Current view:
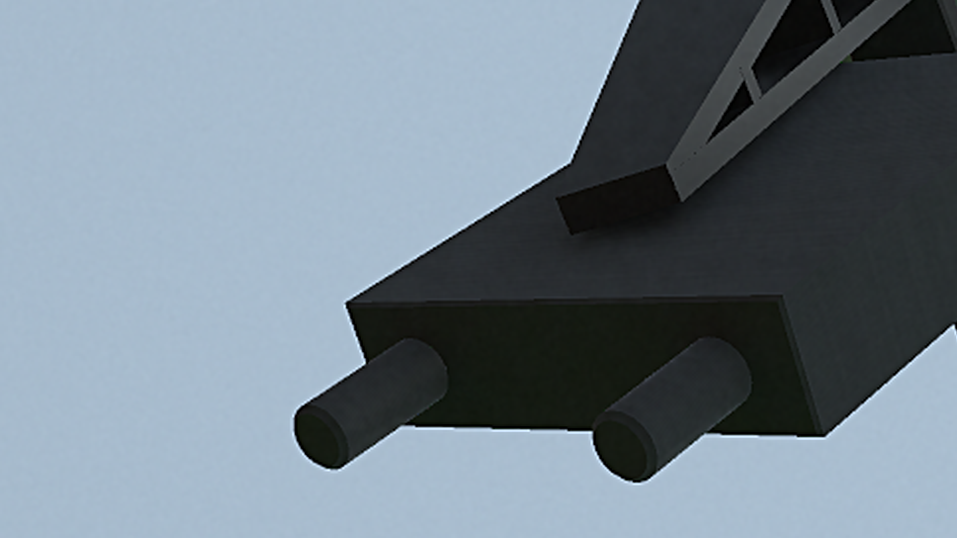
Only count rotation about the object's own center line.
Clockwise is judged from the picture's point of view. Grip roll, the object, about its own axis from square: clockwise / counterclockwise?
clockwise
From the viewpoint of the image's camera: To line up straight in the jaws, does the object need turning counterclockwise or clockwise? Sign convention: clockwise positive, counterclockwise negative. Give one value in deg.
-7
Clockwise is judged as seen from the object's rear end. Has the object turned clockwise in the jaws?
no
